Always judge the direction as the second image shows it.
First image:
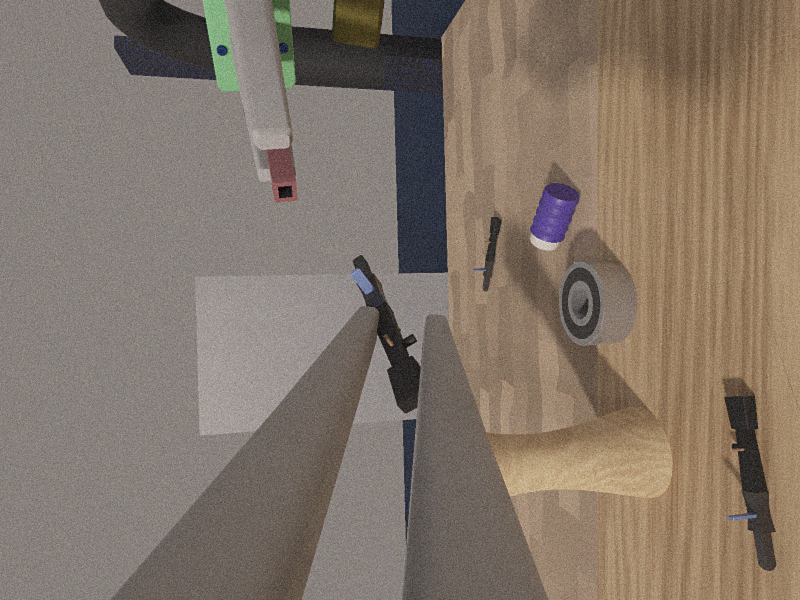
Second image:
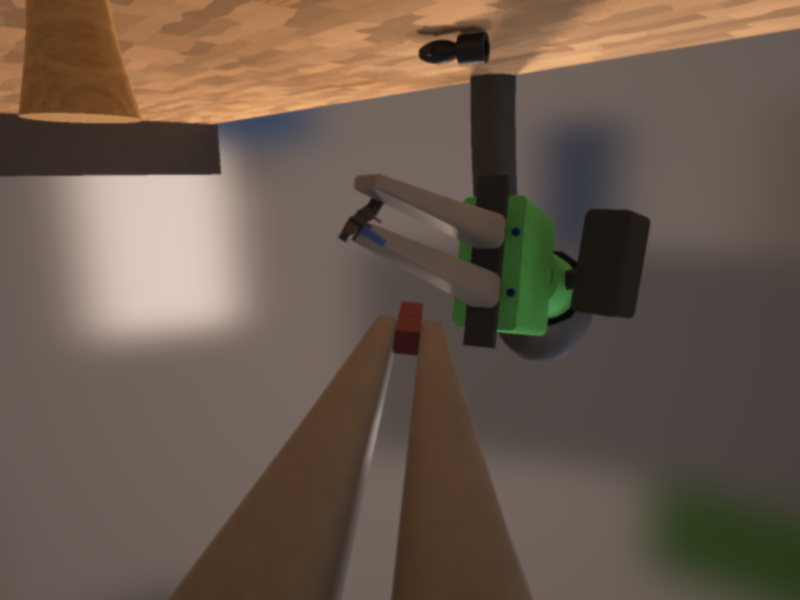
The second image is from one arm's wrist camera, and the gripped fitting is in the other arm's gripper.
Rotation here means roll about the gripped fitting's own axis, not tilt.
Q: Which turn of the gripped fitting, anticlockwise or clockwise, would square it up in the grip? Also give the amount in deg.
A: Anticlockwise, 30°

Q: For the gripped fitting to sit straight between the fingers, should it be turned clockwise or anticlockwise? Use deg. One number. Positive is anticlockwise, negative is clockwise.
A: 30

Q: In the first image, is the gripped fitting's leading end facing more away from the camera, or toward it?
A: Away
